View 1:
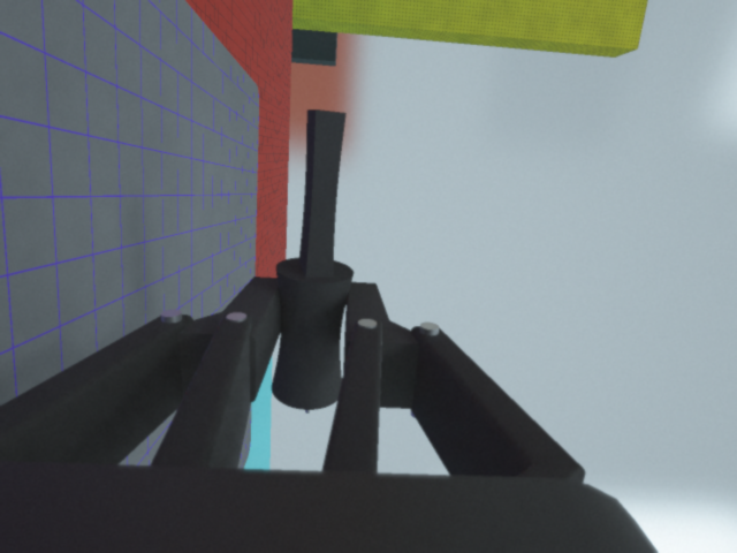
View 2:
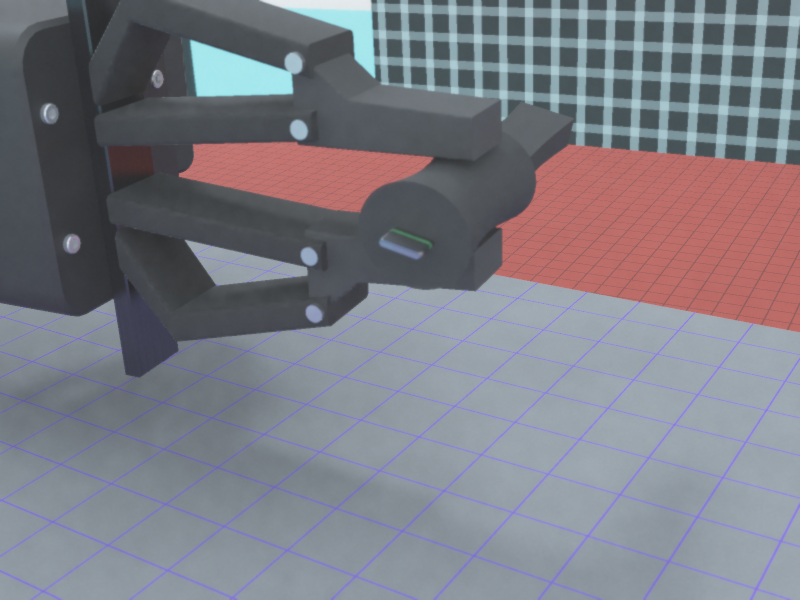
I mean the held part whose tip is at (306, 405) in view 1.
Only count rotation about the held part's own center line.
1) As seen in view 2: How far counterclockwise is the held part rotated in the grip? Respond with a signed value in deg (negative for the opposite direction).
-14
